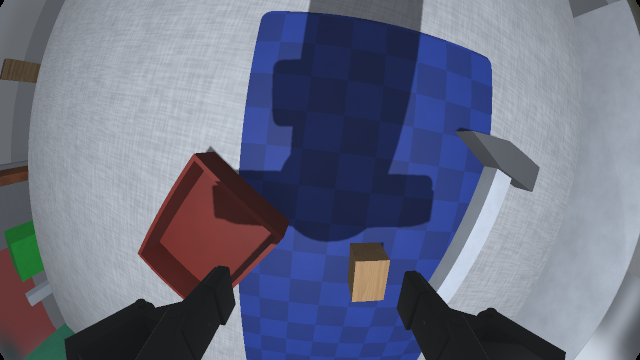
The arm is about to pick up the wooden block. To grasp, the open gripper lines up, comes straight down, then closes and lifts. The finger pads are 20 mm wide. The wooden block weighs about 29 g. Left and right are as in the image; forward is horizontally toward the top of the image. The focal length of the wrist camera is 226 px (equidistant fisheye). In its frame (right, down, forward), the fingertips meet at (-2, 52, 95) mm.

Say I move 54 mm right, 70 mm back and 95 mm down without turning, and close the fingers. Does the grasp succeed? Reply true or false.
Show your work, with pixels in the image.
Open fingertips: (333, 290) and (411, 286)
Their height above the table: 21 mm
Way in: clear.
The fingers overlap it by 16 mm from their tips.
Width at the pads: 30 mm
Once gripped, the pads press on it head-on.
Weight: about 29 g
Center of mass: (366, 271), 18 mm horizontally from the middle of where it's gripped
The pads can hold that.
Answer: true

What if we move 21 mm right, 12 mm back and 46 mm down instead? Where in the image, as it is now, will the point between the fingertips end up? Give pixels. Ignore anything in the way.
(349, 266)

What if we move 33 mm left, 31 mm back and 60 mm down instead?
(273, 276)

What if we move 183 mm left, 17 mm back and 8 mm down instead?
(90, 263)

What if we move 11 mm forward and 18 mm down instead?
(316, 256)

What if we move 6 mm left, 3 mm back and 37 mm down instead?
(307, 261)

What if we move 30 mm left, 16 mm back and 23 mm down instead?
(266, 289)

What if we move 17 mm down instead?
(316, 273)

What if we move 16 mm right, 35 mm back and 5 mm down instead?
(346, 334)
